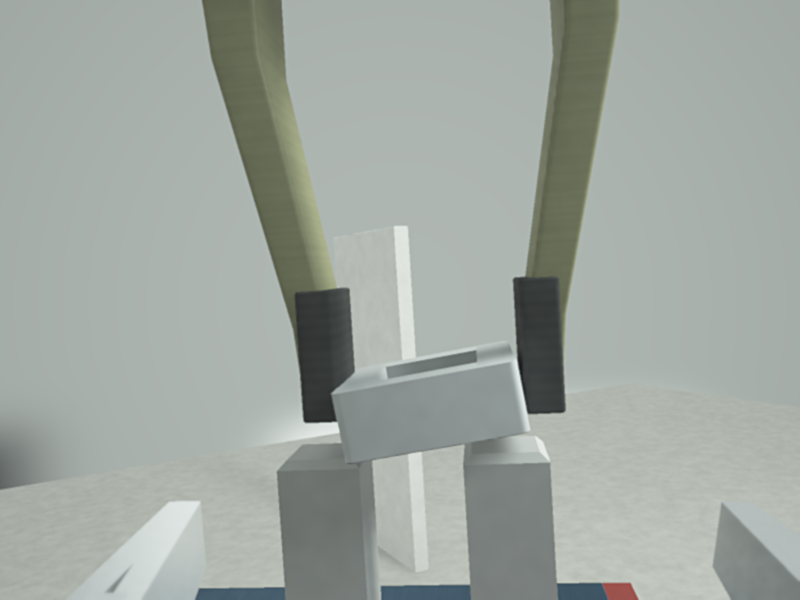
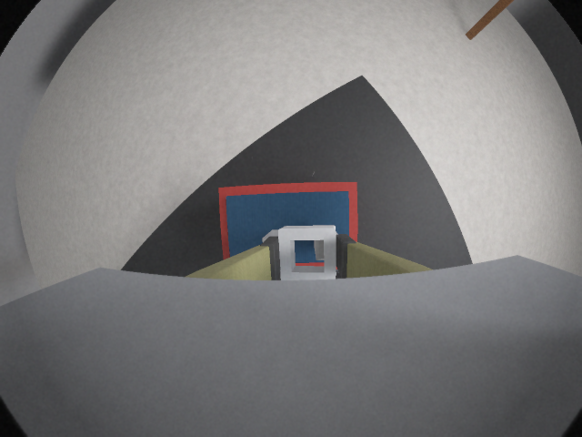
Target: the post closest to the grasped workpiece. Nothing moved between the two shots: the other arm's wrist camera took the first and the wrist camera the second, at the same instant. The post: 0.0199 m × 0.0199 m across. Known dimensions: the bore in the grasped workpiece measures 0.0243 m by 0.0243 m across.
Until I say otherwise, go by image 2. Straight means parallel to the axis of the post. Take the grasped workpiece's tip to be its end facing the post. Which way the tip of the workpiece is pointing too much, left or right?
It points too much to the right.
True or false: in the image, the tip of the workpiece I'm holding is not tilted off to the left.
True
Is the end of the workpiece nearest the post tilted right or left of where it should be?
right
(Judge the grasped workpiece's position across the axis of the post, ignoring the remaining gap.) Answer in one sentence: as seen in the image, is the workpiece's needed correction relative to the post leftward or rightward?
Its needed correction is rightward.
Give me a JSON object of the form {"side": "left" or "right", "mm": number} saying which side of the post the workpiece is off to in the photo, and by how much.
{"side": "left", "mm": 15}
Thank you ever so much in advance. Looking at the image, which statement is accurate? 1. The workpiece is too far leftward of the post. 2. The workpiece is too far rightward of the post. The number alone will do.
1
